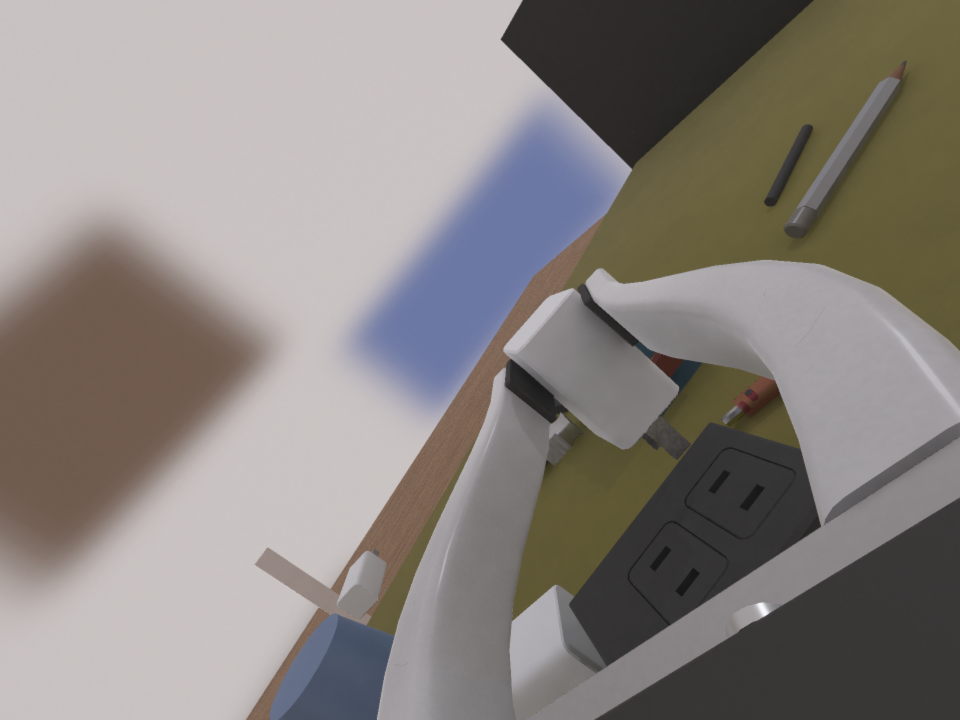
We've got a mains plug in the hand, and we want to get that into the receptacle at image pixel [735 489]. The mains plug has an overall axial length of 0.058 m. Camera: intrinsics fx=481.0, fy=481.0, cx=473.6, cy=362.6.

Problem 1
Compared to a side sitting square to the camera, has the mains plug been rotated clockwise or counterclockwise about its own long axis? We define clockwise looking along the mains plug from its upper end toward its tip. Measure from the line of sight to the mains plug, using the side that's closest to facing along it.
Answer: Counterclockwise

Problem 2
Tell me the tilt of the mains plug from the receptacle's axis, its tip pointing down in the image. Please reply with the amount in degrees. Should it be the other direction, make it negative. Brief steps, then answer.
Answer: Tip at (672, 447)
50 mm back along its center line: (554, 339)
If it were straight, that would be at (553, 344)
The difference has a component of 4.6 px up in the image
At about 3.44 px/mm, that's 4.6 / 3.44 = 1.3 mm
Its upper end leans asin(1.3 / 50) = 1° that way, so its tip points down in the image
=> 1

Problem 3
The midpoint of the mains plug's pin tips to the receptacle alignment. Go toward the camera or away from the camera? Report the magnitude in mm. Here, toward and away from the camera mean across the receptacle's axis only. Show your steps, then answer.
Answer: Tip at (672, 447), receptacle at (735, 489)
Gap along the axis ≈ 9.0 mm
Pushed straight in, it lands at (692, 464)
Its miss has a component of 47.4 px away from the camera
Scale that way ≈ 2.37 px/mm
Offset = 47.4 / 2.37 = 20.0 mm
=> Toward, 20.0 mm

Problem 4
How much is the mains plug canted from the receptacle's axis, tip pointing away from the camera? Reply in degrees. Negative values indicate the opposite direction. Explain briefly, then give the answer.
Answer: If it were straight, the mains plug would be seen about 57° from end-on
It's seen about 61° from end-on
Its upper end leans 61 - 57 = 4° away from the camera, so its tip points toward the camera
=> -4

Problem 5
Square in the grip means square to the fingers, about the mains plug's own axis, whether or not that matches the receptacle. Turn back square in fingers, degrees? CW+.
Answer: +22°

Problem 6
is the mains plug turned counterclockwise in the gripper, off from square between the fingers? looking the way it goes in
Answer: yes
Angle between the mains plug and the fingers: 95°
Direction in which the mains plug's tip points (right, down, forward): [0.74, 0.66, 0.10]
